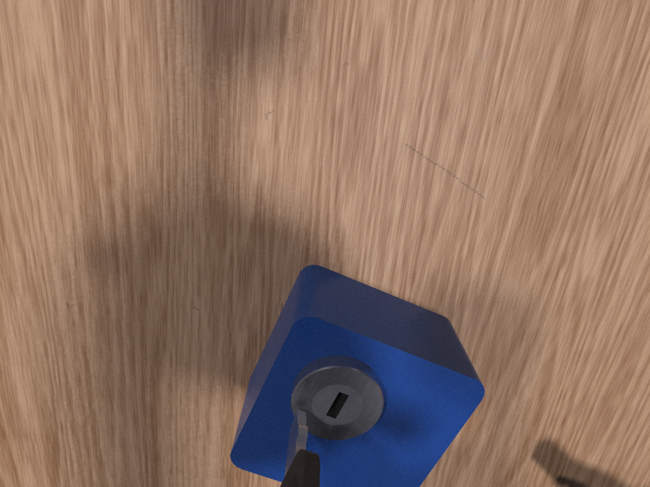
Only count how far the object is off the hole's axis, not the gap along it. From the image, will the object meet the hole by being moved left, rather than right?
No
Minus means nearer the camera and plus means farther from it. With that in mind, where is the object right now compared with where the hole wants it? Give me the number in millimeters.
+1 mm
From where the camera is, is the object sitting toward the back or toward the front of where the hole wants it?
back
